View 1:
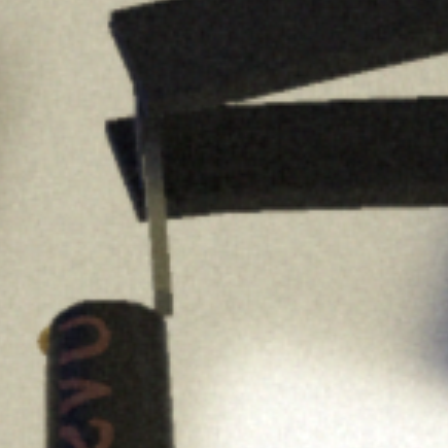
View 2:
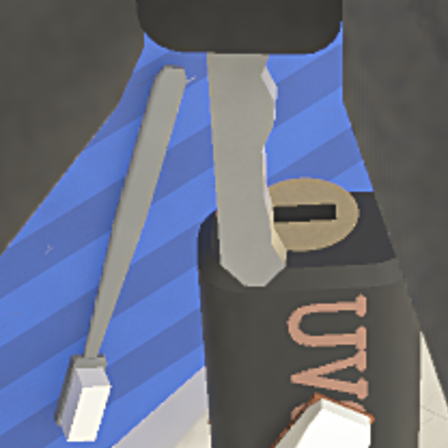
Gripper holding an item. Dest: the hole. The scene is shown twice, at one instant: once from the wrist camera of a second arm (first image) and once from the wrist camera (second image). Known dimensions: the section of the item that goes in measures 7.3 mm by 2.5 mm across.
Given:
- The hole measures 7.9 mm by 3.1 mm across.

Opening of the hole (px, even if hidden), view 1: (83, 342)
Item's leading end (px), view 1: (163, 321)
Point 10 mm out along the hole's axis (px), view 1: (82, 286)
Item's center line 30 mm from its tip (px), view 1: (151, 164)
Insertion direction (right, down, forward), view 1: [-0.01, 0.86, -0.51]
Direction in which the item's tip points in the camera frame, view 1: [-0.01, 0.86, -0.51]
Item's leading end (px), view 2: (256, 278)
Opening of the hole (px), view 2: (303, 213)
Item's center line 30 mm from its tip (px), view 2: (244, 55)
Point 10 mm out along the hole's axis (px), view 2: (300, 146)
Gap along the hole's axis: 0 mm
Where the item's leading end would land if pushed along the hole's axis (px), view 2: (256, 279)
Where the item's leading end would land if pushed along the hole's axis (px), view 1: (163, 322)
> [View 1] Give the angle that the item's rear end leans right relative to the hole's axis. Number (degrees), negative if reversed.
0
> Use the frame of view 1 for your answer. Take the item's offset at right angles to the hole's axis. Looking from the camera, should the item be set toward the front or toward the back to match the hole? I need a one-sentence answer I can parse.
It should be set toward the back.
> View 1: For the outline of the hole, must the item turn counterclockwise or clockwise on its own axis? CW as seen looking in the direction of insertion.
Counterclockwise
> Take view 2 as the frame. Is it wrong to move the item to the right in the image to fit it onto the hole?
No
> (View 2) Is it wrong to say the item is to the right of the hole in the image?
Yes
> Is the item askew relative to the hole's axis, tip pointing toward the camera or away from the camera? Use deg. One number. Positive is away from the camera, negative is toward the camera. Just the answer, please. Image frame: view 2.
0
